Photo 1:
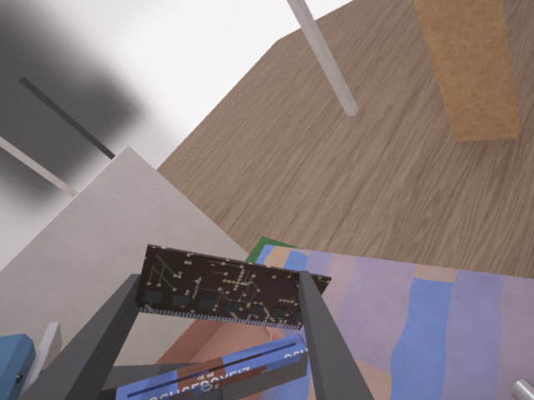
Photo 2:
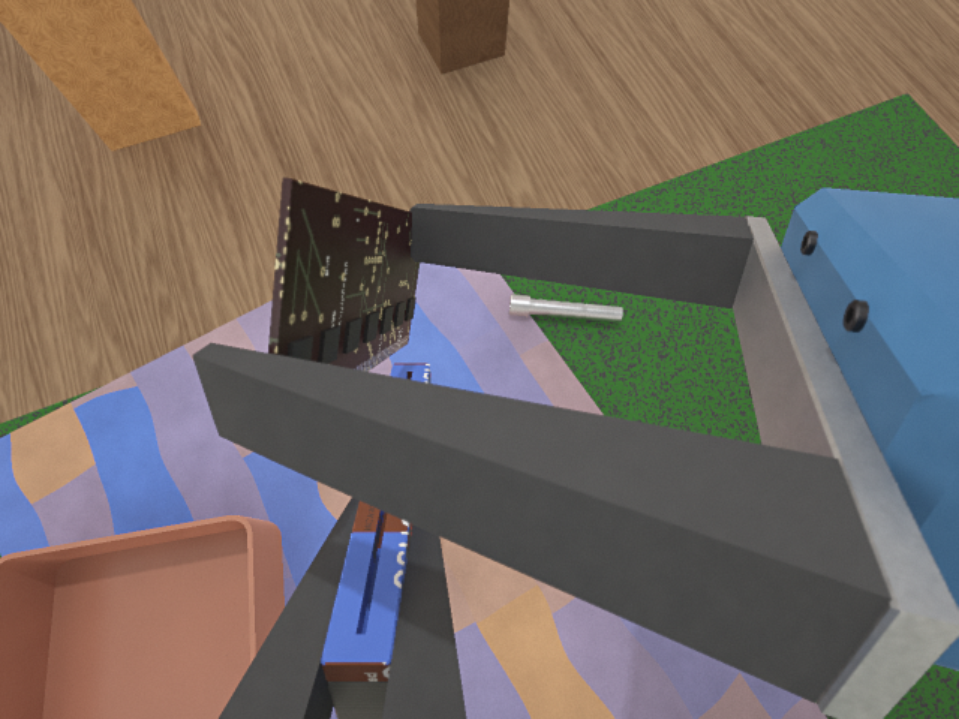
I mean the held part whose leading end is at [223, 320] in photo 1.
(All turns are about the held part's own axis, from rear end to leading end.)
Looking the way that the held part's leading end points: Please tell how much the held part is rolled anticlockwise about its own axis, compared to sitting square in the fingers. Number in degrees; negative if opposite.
8.0
